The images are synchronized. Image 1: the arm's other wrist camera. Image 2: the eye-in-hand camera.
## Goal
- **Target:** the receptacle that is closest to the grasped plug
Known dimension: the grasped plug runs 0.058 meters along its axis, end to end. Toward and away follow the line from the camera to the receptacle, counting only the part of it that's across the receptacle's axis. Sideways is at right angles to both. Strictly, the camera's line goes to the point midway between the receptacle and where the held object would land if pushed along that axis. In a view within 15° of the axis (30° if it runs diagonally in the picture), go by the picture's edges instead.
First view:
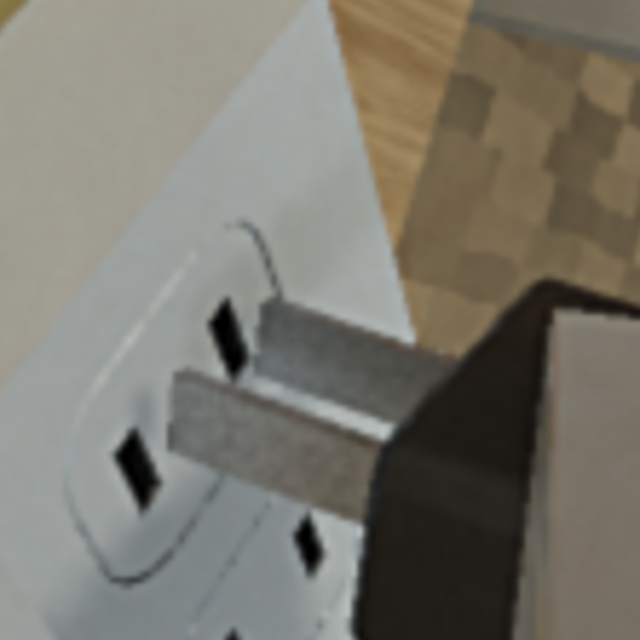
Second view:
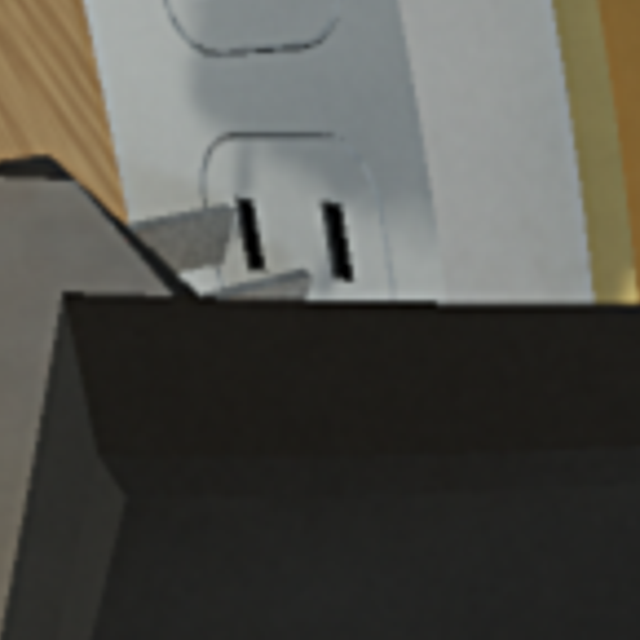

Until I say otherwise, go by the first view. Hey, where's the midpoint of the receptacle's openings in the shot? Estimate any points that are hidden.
(185,404)
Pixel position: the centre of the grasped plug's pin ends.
(217,369)
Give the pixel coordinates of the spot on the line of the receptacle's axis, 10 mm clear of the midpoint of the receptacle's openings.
(300,447)
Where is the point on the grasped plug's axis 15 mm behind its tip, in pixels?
(405,438)
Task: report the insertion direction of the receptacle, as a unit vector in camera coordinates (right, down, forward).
[-0.88, -0.25, 0.40]
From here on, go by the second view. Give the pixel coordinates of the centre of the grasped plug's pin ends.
(265,264)
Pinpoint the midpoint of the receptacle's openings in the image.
(292,238)
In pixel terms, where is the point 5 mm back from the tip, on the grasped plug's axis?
(225,274)
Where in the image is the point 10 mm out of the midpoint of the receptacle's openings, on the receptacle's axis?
(216,268)
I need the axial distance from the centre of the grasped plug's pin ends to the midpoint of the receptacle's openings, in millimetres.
2
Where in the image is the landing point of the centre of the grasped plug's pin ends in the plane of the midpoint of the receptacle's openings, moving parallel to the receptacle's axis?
(279,258)
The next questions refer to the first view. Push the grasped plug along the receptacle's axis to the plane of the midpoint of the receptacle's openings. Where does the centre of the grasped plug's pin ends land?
(194,361)
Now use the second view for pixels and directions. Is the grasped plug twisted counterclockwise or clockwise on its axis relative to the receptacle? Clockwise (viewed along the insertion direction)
clockwise
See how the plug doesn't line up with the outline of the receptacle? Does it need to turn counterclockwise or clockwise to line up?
counterclockwise
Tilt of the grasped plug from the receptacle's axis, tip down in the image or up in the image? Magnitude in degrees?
7 deg down
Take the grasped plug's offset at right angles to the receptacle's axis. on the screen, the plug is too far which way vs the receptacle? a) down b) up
a
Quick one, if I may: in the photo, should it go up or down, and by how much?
Up, 1 mm
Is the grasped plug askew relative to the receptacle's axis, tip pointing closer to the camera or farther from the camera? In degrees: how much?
1 deg closer
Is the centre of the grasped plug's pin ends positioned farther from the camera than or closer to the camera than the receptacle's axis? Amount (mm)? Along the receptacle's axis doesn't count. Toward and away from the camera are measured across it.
3 mm farther
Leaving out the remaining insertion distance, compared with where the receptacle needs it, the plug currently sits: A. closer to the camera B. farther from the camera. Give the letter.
B
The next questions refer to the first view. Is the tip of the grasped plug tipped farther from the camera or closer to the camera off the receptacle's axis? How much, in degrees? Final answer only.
7 deg closer
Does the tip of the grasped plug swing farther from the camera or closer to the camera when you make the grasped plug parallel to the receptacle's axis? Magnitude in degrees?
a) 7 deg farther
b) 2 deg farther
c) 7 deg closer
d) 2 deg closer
a
